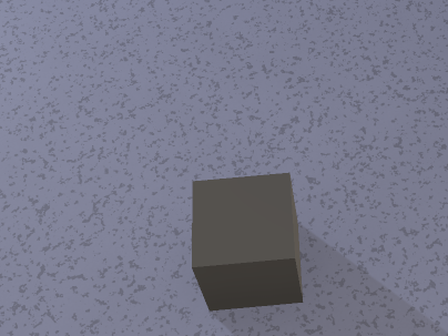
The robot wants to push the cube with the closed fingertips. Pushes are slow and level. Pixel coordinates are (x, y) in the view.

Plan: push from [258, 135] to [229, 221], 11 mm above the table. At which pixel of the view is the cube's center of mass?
[248, 243]

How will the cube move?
It slides, and turns counterclockwise by about 10° (seen from above).
